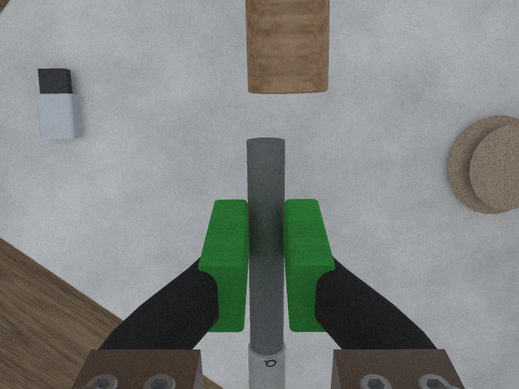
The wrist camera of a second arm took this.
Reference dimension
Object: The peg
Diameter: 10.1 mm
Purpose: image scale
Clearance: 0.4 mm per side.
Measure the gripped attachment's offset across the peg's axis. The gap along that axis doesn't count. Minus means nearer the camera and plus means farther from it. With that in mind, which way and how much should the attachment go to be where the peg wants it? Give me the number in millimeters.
+17.2 mm

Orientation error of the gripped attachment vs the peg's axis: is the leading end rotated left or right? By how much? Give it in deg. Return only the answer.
Right, 1 degree

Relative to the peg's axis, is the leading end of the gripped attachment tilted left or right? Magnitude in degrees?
Right, 1 degree
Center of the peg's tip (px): (265, 140)
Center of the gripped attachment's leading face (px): (287, 91)
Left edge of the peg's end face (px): (246, 140)
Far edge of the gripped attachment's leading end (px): (286, 89)
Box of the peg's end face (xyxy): [246, 137, 285, 144]
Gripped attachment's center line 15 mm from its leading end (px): (287, 16)
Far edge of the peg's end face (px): (266, 137)
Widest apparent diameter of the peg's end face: 38 px
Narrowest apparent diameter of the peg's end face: 7 px
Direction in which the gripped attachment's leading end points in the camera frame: [0.02, 0.96, 0.28]
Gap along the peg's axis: 13.6 mm
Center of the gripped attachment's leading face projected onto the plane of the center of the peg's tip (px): (287, 154)
